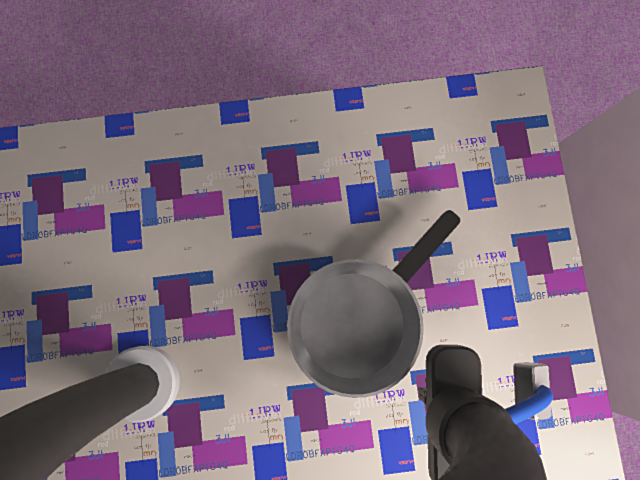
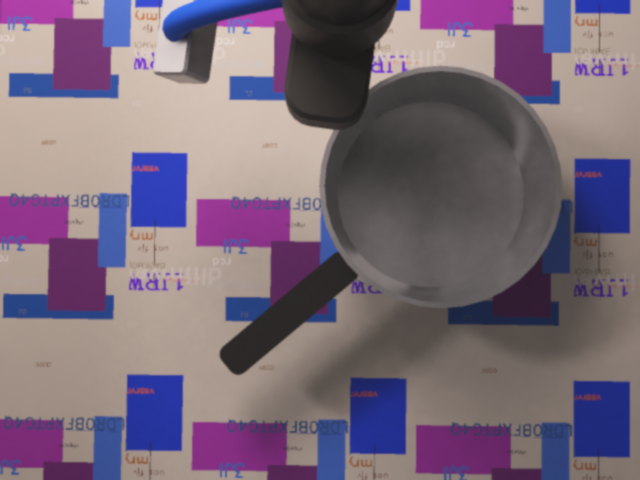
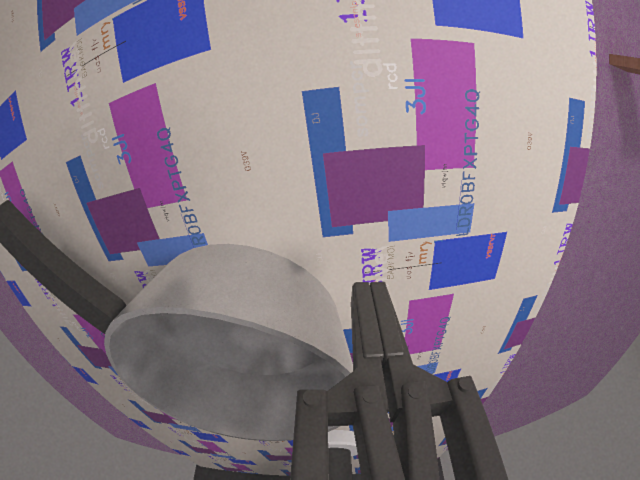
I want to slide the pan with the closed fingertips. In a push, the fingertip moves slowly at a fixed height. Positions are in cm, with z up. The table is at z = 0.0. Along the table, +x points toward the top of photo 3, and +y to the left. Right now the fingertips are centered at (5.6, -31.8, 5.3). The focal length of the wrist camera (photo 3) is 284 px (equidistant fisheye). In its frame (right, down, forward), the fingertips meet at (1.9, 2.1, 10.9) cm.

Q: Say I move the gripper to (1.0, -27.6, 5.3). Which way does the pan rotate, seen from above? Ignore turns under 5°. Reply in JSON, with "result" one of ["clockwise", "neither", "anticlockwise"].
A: {"result": "neither"}

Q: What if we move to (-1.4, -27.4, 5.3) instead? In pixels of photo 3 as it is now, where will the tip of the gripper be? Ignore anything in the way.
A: (275, 382)

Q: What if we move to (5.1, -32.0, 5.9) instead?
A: (371, 312)

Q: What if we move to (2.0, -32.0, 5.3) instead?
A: (361, 348)
